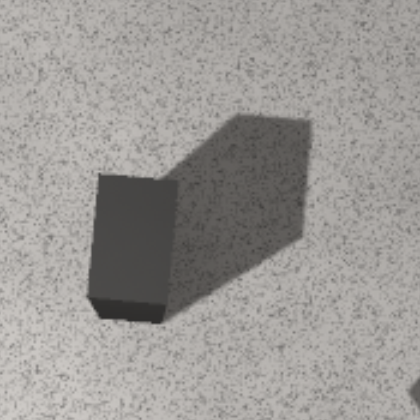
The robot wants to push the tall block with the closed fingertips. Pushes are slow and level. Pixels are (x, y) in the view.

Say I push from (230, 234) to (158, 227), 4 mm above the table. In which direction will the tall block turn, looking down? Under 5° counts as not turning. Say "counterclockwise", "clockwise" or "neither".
counterclockwise
